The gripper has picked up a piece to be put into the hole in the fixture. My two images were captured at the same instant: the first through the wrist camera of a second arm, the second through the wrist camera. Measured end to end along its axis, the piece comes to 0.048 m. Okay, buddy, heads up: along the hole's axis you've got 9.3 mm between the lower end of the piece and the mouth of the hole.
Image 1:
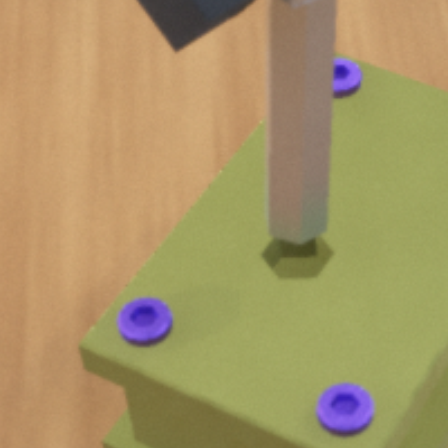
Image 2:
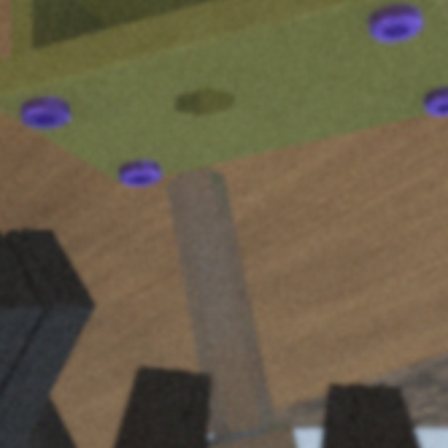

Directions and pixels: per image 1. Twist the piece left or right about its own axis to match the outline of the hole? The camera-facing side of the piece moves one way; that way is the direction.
right
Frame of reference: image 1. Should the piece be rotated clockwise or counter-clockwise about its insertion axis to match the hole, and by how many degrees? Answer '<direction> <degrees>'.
counter-clockwise 23
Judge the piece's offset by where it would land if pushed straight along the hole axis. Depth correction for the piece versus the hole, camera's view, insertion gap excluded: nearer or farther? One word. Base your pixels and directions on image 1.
farther
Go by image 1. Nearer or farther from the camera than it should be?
nearer
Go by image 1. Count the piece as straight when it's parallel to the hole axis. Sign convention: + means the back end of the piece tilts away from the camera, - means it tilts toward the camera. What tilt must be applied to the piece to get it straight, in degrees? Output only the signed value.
-6
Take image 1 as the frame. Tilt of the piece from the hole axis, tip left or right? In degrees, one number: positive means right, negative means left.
-4
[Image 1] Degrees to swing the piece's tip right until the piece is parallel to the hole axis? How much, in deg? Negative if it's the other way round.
4
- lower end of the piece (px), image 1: (295, 223)
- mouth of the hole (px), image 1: (297, 253)
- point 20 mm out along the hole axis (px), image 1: (290, 133)
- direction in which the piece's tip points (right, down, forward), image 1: [-0.05, 0.74, 0.67]
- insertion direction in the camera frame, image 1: [0.00, 0.67, 0.75]
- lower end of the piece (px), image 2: (195, 179)
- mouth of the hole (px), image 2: (204, 102)
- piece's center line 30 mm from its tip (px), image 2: (241, 414)
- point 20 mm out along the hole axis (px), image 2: (216, 253)
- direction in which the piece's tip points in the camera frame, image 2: [-0.22, -0.88, 0.42]
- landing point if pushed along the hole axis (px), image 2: (189, 112)
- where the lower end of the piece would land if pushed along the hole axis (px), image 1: (298, 276)
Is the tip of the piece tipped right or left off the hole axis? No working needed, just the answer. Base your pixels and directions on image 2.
left
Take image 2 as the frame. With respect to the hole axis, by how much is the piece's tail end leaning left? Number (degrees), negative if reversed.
-6
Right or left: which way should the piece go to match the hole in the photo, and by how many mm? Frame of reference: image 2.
Right, 2.0 mm
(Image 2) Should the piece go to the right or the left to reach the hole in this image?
The right
